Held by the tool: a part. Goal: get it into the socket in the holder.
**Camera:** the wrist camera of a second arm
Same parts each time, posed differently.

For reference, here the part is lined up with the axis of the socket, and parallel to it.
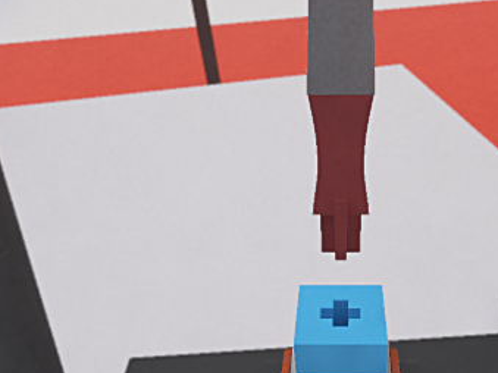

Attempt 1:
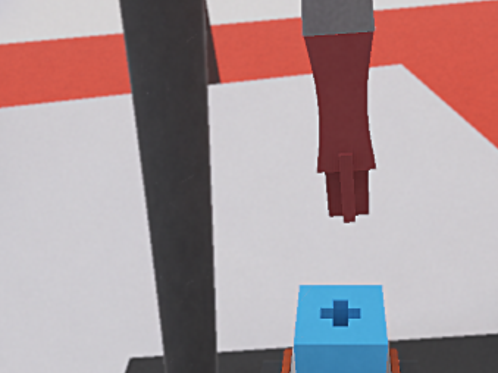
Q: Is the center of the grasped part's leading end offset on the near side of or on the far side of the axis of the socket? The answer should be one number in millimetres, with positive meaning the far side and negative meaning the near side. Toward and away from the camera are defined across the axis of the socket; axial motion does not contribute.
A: 0
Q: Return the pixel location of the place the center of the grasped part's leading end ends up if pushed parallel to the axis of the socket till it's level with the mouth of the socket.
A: (347, 312)

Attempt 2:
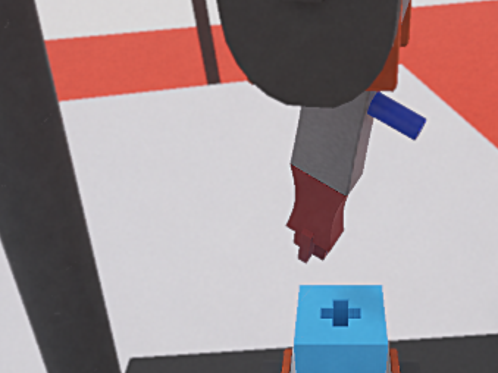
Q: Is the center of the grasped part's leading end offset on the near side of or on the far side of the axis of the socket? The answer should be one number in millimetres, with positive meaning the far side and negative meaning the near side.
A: 8
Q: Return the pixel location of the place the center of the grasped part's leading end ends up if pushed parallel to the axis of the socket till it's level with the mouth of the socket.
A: (312, 289)
